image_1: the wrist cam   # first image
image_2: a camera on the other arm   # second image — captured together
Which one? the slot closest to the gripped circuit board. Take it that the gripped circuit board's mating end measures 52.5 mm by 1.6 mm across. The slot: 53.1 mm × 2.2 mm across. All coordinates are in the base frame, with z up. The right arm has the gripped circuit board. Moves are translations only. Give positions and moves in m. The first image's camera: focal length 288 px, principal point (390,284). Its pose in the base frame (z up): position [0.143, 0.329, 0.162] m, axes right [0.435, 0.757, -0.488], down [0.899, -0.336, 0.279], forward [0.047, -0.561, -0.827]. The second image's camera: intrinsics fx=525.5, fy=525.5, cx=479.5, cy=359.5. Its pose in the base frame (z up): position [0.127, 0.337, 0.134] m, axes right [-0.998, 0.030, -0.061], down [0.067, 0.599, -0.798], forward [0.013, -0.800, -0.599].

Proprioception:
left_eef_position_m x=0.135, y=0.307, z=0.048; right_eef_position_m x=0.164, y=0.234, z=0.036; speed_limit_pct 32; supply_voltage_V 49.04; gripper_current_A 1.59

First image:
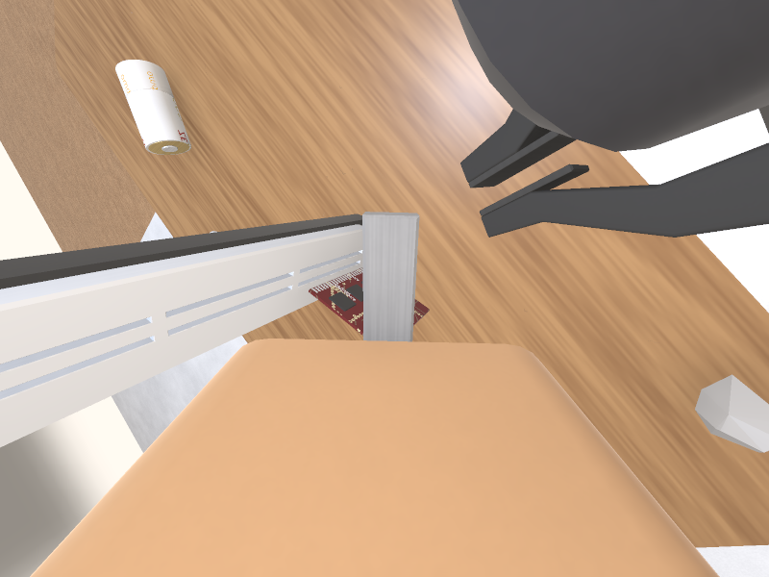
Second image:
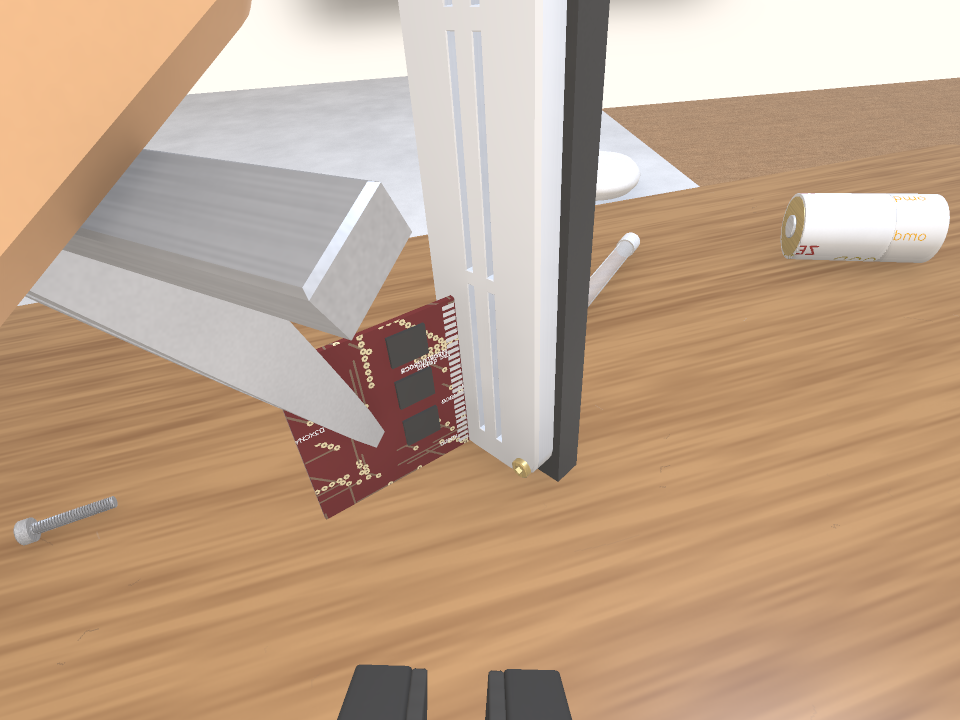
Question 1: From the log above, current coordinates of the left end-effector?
x=0.135, y=0.307, z=0.048
